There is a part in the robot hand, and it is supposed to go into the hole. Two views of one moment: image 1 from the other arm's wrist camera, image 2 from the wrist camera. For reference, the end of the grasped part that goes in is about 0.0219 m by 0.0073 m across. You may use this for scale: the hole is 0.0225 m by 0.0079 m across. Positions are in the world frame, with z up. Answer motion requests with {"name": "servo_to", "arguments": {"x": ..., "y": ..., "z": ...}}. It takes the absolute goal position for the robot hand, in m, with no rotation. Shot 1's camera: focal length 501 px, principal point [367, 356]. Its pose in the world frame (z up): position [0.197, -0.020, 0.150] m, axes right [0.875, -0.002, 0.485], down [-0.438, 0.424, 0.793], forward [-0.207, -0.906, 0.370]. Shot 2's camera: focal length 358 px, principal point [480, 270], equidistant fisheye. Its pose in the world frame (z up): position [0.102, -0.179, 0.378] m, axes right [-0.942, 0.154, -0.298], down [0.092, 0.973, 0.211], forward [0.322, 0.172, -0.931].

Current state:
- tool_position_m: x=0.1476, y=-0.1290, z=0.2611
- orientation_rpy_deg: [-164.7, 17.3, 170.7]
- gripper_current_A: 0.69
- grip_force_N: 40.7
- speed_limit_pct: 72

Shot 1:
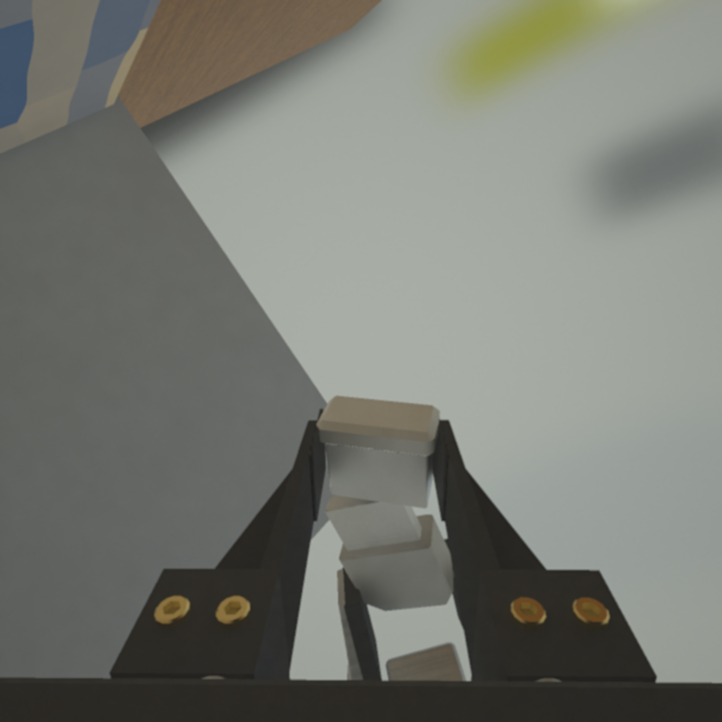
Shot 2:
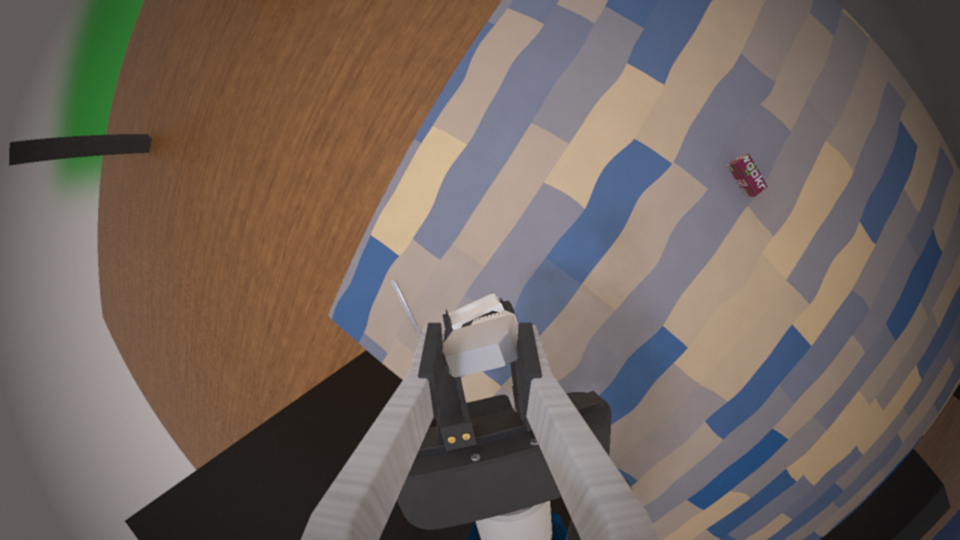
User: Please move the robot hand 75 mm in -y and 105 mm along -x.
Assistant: {"name": "servo_to", "arguments": {"x": 0.0426, "y": -0.2040, "z": 0.2611}}

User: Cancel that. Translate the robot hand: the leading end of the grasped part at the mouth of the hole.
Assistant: {"name": "servo_to", "arguments": {"x": 0.1538, "y": -0.1276, "z": 0.2600}}
